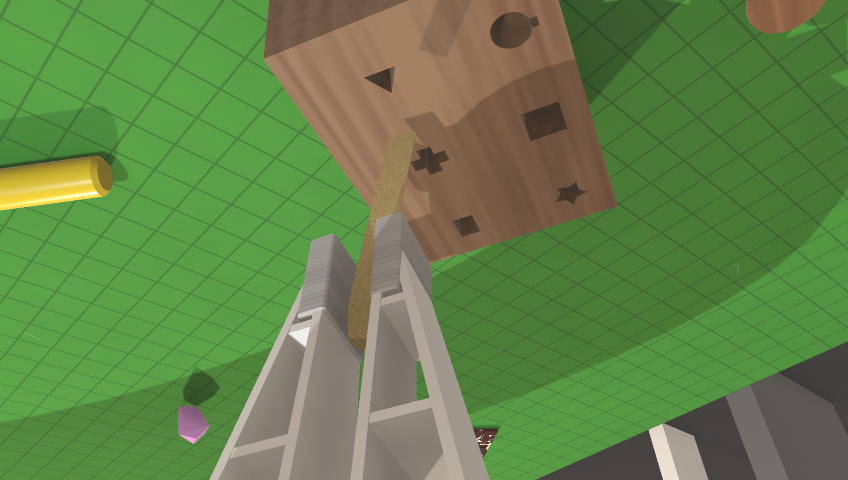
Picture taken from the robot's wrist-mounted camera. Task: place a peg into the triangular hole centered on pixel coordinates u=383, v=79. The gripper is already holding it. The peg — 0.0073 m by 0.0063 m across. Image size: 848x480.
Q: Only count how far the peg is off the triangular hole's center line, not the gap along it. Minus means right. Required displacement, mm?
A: 4.1 mm

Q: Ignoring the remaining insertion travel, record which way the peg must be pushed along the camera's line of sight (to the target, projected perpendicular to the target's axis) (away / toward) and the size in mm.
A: Toward, 10.4 mm

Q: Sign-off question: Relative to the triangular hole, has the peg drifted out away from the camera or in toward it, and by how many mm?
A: Out away from the camera, 10.4 mm

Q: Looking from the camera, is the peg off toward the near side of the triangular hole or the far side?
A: Far side

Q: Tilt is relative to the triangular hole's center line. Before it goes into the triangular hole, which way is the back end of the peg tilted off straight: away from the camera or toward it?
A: The back end is tilted 2° away from the camera.

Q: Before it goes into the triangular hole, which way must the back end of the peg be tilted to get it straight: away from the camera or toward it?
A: The back end must be tilted 2° toward the camera.

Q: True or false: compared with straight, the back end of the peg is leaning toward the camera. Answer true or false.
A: false

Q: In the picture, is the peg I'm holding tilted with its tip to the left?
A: No

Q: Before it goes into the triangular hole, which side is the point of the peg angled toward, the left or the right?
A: It's angled toward the right.
